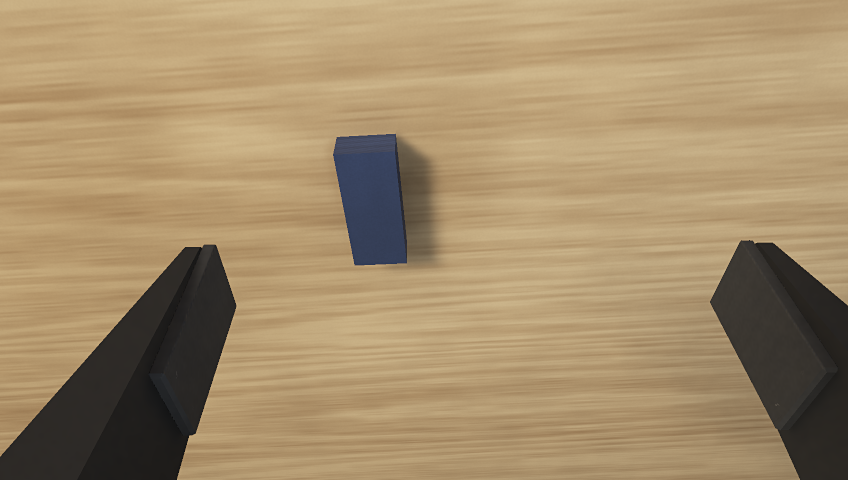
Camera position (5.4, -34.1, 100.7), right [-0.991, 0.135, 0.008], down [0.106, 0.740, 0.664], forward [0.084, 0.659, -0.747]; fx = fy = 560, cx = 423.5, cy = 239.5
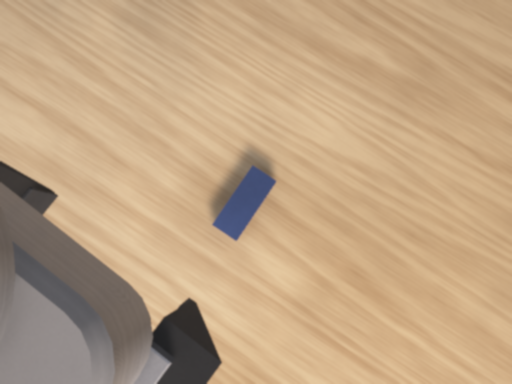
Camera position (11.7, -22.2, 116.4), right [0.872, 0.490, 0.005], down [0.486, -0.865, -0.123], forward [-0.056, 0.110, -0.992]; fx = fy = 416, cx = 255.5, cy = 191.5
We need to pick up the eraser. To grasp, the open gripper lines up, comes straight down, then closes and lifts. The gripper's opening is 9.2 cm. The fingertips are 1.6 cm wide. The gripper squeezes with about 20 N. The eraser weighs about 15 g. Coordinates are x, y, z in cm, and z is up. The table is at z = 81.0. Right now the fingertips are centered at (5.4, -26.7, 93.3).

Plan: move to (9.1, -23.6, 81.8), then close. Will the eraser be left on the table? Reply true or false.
true

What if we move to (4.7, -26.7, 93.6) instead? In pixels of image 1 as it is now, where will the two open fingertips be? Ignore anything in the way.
(263, 281) and (771, 277)

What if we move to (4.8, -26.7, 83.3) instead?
(327, 49) and (617, 48)

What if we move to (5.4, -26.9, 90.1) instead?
(260, 165) and (667, 162)

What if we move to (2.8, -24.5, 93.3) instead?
(389, 335) and (833, 331)

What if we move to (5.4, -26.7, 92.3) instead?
(240, 241) and (703, 237)
